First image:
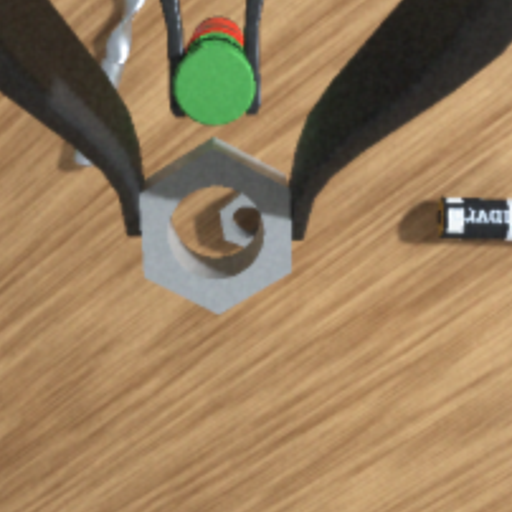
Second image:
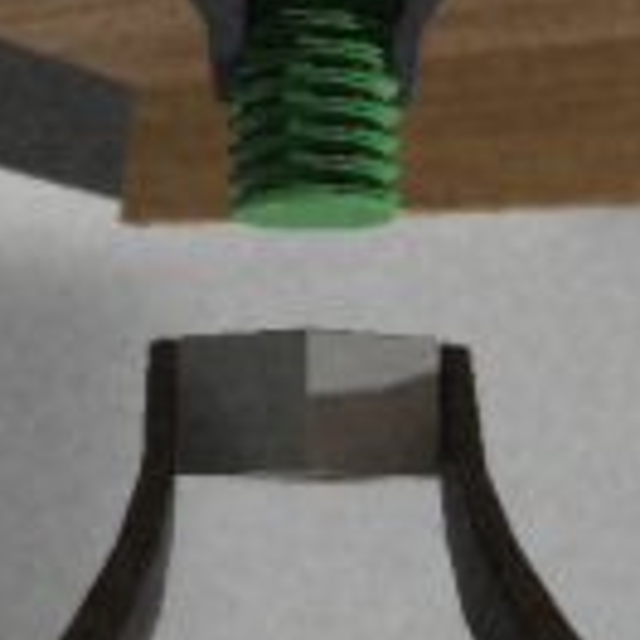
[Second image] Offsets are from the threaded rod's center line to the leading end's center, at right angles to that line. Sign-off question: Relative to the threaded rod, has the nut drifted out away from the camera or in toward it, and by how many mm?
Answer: Out away from the camera, 22.8 mm

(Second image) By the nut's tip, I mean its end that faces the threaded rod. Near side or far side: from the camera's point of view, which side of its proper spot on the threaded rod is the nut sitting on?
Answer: Far side
